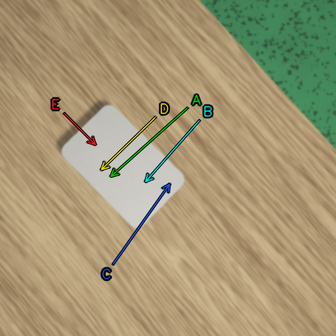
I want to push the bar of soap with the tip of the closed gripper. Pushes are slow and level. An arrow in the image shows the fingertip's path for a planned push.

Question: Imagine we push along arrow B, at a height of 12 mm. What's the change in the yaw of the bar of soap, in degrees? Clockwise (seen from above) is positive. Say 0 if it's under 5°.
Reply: 27
